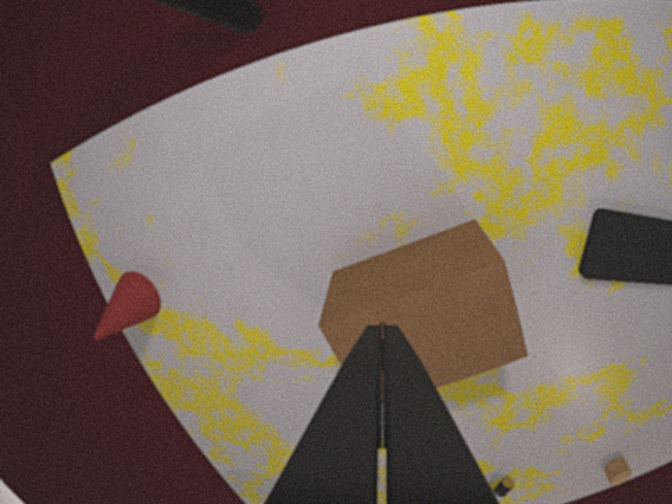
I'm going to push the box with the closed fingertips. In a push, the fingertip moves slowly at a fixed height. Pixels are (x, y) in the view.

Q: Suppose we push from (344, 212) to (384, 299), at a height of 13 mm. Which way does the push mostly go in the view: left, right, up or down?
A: down

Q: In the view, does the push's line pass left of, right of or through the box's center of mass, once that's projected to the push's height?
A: Left of it

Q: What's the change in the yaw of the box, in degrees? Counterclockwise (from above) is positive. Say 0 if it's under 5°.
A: 28
